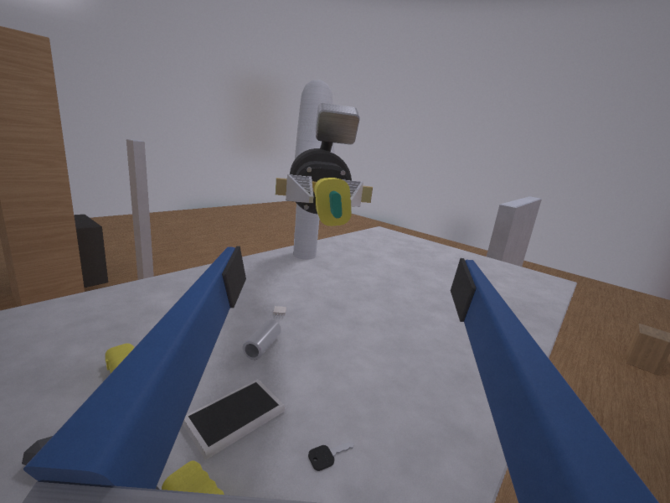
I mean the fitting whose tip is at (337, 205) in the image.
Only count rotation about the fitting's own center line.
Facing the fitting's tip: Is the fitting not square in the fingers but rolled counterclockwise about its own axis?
yes

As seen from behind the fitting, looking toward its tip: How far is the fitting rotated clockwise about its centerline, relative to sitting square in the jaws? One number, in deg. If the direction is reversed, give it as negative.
+10

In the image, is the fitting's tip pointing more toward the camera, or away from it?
toward
